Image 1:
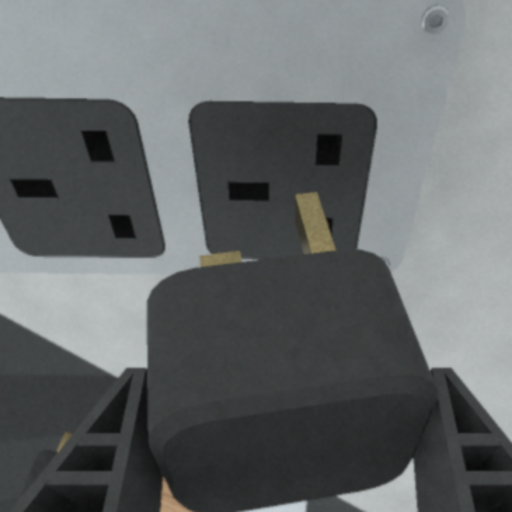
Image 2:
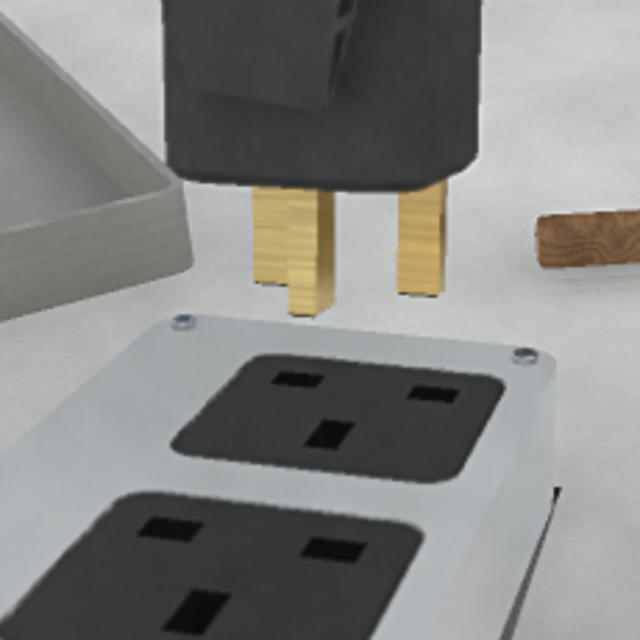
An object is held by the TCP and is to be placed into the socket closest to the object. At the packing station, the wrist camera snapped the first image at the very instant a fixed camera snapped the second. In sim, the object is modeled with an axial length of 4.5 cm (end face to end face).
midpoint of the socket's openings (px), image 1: [282, 192]
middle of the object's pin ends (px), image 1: [257, 254]
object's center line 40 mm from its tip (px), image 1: [292, 431]
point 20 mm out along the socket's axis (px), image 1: [281, 255]
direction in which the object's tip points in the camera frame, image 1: [-0.17, -0.78, 0.60]
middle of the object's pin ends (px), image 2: [328, 301]
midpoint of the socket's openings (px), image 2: [345, 412]
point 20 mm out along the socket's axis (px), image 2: [341, 288]
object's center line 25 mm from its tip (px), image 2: [329, 123]
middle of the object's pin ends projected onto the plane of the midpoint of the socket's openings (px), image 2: [334, 426]
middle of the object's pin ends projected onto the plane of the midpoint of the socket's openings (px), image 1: [260, 191]
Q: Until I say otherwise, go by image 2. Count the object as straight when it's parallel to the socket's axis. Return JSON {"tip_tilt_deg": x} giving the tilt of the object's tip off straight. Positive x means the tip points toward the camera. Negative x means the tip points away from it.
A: {"tip_tilt_deg": 9.6}
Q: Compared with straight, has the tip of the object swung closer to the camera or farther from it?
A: closer
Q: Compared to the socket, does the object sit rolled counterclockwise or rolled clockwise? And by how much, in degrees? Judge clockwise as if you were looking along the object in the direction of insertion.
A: counterclockwise, 1.0°
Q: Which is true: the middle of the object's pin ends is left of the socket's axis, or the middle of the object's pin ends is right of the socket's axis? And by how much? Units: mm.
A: left, 1.8 mm
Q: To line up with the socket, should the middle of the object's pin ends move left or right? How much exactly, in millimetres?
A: right, 1.8 mm
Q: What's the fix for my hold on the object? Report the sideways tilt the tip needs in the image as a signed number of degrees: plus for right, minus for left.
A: 2.5°
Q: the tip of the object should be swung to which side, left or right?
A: right
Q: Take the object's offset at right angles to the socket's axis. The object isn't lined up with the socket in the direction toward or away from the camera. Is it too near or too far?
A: Too near
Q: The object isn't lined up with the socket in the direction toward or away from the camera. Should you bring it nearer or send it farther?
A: Farther
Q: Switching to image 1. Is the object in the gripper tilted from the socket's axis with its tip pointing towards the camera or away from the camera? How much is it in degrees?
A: away, 1.2°
